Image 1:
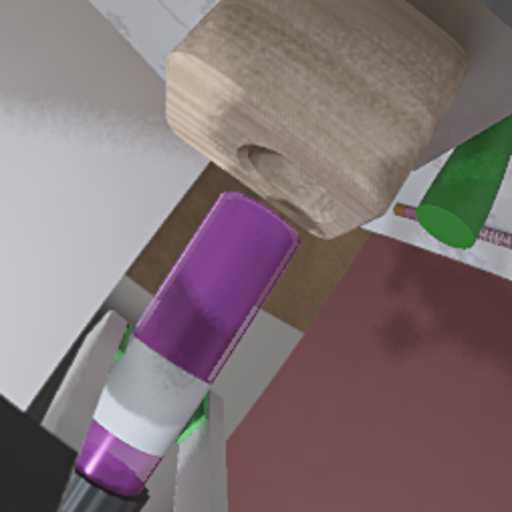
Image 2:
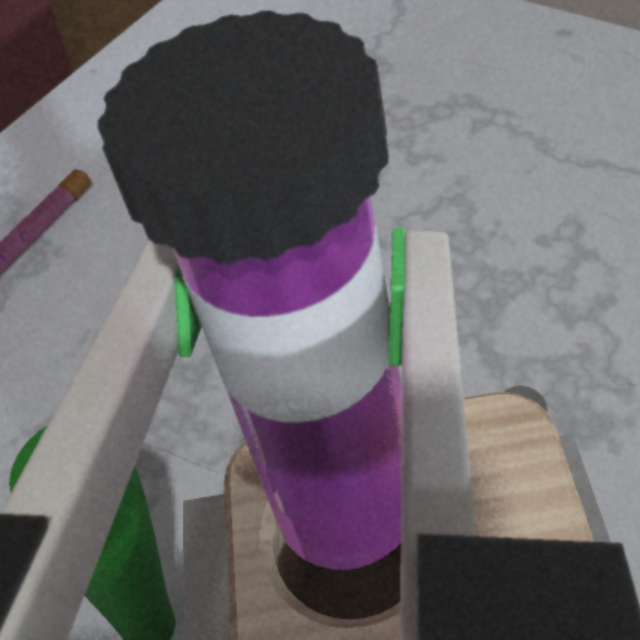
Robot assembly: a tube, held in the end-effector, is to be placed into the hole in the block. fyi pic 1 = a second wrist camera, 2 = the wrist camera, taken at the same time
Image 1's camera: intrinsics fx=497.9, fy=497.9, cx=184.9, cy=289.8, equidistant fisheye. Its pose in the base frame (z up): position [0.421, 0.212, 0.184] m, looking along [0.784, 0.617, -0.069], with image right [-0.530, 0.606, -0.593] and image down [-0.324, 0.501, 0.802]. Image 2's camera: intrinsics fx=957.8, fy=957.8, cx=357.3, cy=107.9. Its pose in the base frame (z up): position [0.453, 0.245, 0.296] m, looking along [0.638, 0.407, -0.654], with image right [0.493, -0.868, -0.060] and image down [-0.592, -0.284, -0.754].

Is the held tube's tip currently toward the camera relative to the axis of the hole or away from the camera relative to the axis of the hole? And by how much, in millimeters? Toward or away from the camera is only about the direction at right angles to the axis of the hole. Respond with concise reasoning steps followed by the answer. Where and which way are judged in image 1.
Image 1: tip at (262, 216), hole at (285, 184)
Image 2: tip at (347, 498), hole at (351, 530)
Let g be the gap along the axis, d the offset away from image 1's camera, and s the offset to the right in image 1
s ≈ 0.0 mm
In image 1 it looks 10.0 mm out along the axis: 0.94 g + 0.35 d = 10.0
In image 2 it looks 4.7 mm out along the axis: 0.43 g + 0.9 d - 0.04 s = 4.7
Solving: g = 10.6 mm, d = 0.2 mm
Final answer: 0.2 mm away
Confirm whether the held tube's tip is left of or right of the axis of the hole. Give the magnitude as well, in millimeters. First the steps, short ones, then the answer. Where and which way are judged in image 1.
Tip at (262, 216), hole at (285, 184)
Gap along the axis ≈ 10.6 mm
Pushed straight in, it lands at (285, 184)
Its miss has a component of 0.1 px left
Scale that way ≈ 3.92 px/mm
Offset = 0.1 / 3.92 = 0.0 mm
Final answer: 0.0 mm
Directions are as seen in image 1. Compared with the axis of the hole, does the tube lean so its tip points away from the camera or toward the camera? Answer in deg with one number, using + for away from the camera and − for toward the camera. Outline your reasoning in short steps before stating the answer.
If it were straight, the tube would be seen about 74° from end-on
It's seen about 75° from end-on
Its rear end leans 75 - 74 = 1° away from the camera, so its tip points toward the camera
Final answer: -1
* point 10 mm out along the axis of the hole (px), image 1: (264, 214)
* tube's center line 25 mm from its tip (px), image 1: (209, 300)
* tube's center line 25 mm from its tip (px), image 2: (323, 411)
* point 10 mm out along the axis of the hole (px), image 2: (347, 500)
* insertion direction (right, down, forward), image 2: [0.06, 0.75, 0.65]
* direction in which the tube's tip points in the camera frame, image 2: [0.12, 0.75, 0.65]
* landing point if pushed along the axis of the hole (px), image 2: (351, 529)
